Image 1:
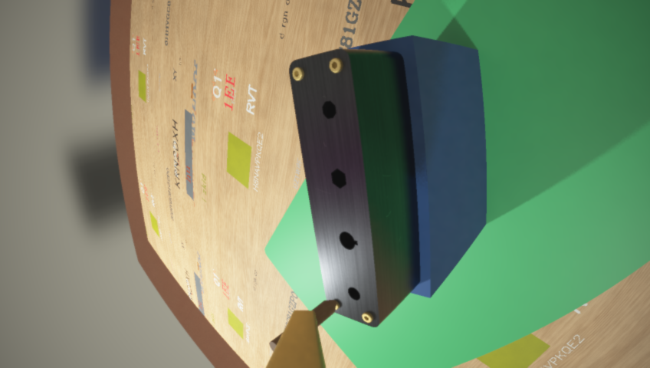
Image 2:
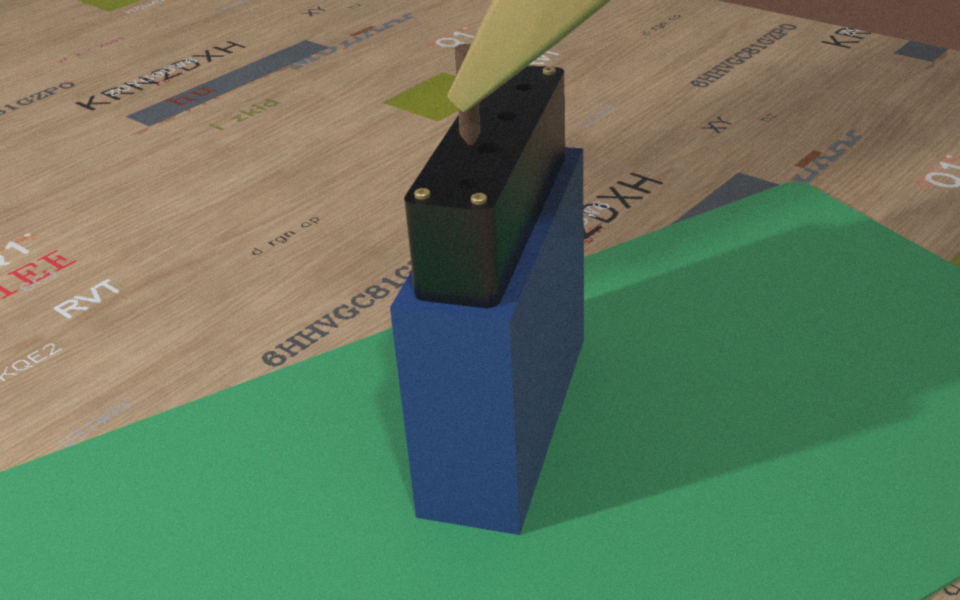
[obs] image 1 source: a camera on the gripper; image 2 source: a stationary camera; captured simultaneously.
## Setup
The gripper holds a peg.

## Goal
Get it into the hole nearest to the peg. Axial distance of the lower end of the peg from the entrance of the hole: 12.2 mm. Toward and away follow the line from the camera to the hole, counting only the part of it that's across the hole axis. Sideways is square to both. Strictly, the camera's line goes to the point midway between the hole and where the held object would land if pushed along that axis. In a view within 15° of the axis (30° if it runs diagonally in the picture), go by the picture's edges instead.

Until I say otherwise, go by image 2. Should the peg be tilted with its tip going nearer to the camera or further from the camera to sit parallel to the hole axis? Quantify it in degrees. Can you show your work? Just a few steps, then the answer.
If it were straight, the peg would be seen about 63° from end-on
It's seen about 62° from end-on
Its rear end leans 63 - 62 = 1° nearer to the camera, so its tip points further from the camera
Final answer: 1 degree nearer
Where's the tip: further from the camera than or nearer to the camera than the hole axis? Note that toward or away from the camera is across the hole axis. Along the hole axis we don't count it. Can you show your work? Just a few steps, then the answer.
Image 2: tip at (470, 143), hole at (467, 183)
Image 1: tip at (335, 301), hole at (354, 293)
Let g be the gap along the axis, d the offset away from image 2's camera, and s the offset to the right in image 2
s ≈ 1.7 mm
In image 2 it looks 12.4 mm out along the axis: 0.88 g + 0.48 d = 12.4
In image 1 it looks -2.3 mm across the axis (down is positive): -0.88 d + 0.47 s = -2.3
Solving: g = 12.2 mm, d = 3.5 mm
Final answer: Further
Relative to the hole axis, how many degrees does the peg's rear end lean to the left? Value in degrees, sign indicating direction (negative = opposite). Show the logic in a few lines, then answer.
Tip at (470, 143)
30 mm back along its center line: (465, 53)
If it were straight, that would be at (464, 52)
The difference has a component of 0.8 px to the right
At about 3.37 px/mm, that's 0.8 / 3.37 = 0.2 mm
Its rear end leans asin(0.2 / 30) = 0° that way
Final answer: 0
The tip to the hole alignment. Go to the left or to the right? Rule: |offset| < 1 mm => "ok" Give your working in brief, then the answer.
Tip at (470, 143), hole at (467, 183)
Gap along the axis ≈ 12.2 mm
Pushed straight in, it lands at (472, 178)
Its miss has a component of 5.4 px to the right
Scale that way ≈ 3.15 px/mm
Offset = 5.4 / 3.15 = 1.7 mm
Final answer: Left
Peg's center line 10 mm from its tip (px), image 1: (318, 315)
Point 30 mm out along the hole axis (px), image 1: (303, 333)
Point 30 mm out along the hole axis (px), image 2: (461, 95)
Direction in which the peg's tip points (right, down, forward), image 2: [0.05, 0.81, 0.59]
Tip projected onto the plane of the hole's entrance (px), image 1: (354, 286)
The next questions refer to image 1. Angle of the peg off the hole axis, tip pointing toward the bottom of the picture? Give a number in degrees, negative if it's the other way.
-1
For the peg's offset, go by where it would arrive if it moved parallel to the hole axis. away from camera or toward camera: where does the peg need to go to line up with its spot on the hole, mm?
away from camera, 3.1 mm
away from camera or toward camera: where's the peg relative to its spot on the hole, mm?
toward camera, 3.1 mm
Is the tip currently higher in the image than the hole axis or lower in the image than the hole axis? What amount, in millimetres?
2.3 mm higher
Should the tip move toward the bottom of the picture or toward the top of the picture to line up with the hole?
Down
